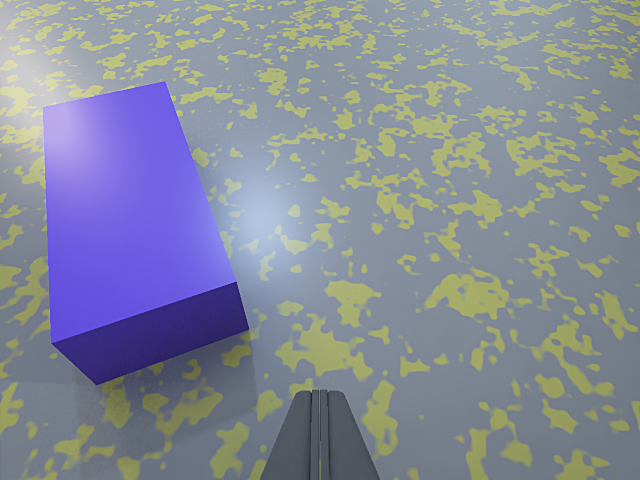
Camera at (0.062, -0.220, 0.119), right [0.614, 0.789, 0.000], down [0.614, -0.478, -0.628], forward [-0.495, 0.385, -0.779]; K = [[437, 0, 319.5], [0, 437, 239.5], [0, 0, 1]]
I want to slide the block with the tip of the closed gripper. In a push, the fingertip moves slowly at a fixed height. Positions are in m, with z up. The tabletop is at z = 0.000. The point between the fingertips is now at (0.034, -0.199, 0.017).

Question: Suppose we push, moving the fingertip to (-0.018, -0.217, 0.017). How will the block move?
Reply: It slides, and turns clockwise by about 10° (seen from above).

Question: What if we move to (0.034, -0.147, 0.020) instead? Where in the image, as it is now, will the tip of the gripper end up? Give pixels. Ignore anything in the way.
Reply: (469, 276)

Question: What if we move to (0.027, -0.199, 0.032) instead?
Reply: (299, 346)
